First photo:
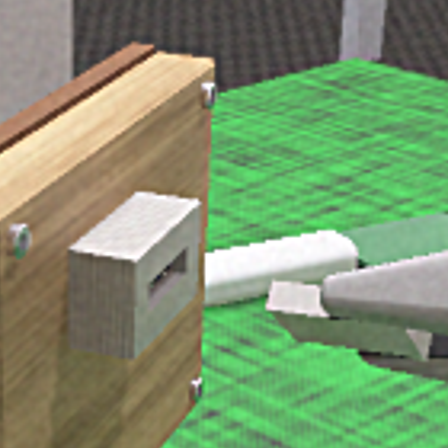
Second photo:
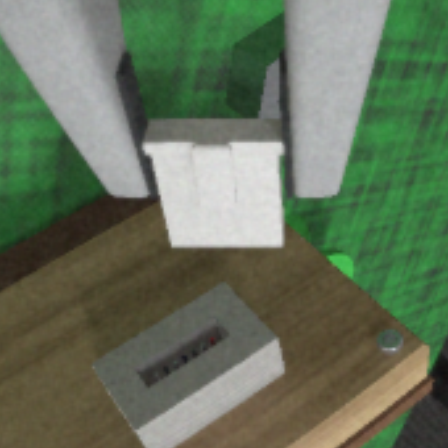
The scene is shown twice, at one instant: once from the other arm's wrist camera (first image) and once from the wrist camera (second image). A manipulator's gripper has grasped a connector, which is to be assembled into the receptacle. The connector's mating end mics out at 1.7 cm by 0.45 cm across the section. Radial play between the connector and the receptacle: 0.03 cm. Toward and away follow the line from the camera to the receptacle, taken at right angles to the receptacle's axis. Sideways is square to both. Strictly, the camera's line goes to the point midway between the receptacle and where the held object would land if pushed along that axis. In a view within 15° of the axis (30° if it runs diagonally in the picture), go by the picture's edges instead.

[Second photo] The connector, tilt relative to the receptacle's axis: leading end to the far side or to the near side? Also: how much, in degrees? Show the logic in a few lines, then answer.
Leading end at (228, 236)
20 mm back along its center line: (214, 137)
If it were straight, that would be at (204, 135)
The difference has a component of 4.5 px to the near side
At about 4.5 px/mm, that's 4.5 / 4.5 = 1.0 mm
Its tail end leans asin(1.0 / 20) = 3° that way, so its leading end points to the far side
=> far side, 3°
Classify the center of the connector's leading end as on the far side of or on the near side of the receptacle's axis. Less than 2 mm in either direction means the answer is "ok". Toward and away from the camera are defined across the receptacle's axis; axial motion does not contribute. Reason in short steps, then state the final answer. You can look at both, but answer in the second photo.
The second photo: leading end at (228, 236), receptacle at (182, 352)
The first photo: leading end at (283, 311), receptacle at (168, 278)
Let g be the gap along the axis, d the offset away from the second photo's camera, and s the offset to the right in the second photo
s ≈ 13.0 mm
In the second photo it looks 13.9 mm out along the axis: 0.59 g + 0.8 d - 0.07 s = 13.9
In the first photo it looks 18.2 mm out along the axis: 0.95 g + 0.03 d - 0.32 s = 18.2
Solving: g = 23.5 mm, d = 1.2 mm
=> ok
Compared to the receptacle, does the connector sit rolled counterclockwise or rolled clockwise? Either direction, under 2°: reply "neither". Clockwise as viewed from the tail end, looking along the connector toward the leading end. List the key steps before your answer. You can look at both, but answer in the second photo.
Across its leading end, its midline runs from (174, 236) to (283, 237)
Matched to the receptacle, that would run from (181, 263) to (272, 212)
So it's rolled about 39° clockwise
=> clockwise
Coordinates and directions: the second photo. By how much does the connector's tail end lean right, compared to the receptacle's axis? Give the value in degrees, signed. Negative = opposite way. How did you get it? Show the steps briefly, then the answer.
Leading end at (228, 236)
20 mm back along its center line: (214, 137)
If it were straight, that would be at (204, 135)
The difference has a component of 8.9 px right
At about 7.41 px/mm, that's 8.9 / 7.41 = 1.2 mm
Its tail end leans asin(1.2 / 20) = 3° that way, so its leading end points left
=> 3
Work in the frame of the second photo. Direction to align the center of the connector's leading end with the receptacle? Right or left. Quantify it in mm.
left, 13.0 mm
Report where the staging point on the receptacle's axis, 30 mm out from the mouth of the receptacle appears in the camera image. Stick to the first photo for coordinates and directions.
(343, 307)
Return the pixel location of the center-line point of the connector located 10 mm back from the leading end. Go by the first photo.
(345, 319)
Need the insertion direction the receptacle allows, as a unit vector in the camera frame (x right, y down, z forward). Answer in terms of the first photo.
[-0.92, -0.20, 0.34]
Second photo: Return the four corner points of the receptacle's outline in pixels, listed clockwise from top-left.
(133, 368), (215, 317), (230, 335), (147, 388)
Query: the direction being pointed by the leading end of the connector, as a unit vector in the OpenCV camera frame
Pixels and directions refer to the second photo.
[0.00, 0.72, 0.69]
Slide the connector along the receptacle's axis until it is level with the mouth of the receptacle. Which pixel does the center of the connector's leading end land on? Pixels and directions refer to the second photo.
(250, 326)
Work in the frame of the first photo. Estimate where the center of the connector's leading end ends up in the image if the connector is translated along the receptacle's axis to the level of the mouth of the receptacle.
(140, 287)
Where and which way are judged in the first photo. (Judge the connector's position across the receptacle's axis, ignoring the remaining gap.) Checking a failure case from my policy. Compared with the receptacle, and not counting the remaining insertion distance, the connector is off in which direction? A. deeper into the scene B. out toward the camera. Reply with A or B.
B
